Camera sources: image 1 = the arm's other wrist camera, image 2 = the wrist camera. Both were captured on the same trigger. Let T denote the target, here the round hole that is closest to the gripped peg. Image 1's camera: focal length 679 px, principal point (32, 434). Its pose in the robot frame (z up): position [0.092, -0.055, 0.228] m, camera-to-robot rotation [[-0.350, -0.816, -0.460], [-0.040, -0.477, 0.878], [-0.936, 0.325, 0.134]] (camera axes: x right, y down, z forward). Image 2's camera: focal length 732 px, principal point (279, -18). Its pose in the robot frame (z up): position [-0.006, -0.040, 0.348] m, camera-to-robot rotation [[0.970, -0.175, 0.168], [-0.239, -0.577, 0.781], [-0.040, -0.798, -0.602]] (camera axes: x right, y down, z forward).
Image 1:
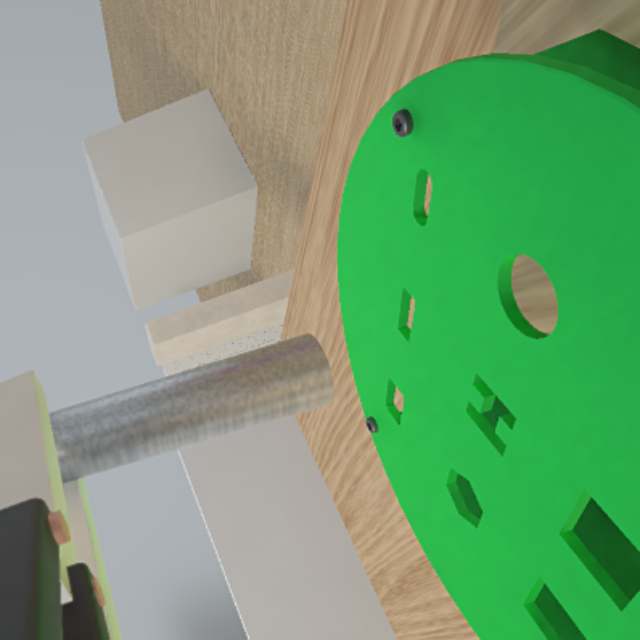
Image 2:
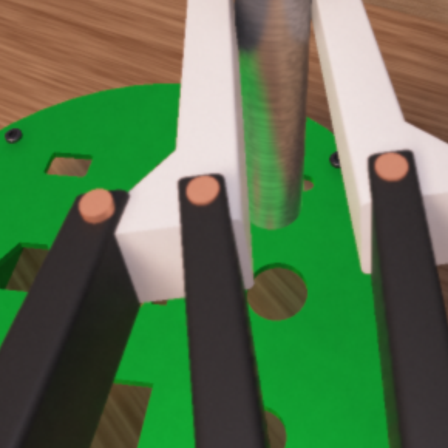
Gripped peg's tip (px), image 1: (317, 369)
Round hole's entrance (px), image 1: (525, 296)
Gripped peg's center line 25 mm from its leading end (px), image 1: (203, 403)
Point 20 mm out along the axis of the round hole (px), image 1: (428, 330)
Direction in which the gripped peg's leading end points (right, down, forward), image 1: [0.95, -0.29, -0.10]
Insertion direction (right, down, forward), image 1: [0.94, -0.33, -0.13]
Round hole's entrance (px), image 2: (277, 290)
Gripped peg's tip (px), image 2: (271, 202)
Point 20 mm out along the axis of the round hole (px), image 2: (274, 252)
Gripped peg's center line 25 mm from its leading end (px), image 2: (272, 139)
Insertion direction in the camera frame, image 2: [0.04, 0.80, 0.60]
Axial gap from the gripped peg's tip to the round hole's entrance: 44.1 mm
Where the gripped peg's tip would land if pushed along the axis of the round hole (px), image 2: (278, 293)
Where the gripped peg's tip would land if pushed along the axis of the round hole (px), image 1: (529, 297)

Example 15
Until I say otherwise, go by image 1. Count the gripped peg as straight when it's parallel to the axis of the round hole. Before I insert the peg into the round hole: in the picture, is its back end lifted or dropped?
Lifted

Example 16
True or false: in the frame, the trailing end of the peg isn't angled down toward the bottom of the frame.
True

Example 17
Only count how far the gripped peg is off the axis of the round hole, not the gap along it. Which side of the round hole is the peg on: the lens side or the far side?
the lens side

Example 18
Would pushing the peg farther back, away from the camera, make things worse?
No

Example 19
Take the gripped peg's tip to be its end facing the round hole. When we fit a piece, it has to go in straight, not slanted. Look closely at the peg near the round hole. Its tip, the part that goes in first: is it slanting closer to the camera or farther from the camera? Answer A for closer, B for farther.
B

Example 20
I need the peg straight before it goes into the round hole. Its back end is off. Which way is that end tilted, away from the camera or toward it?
Toward the camera.
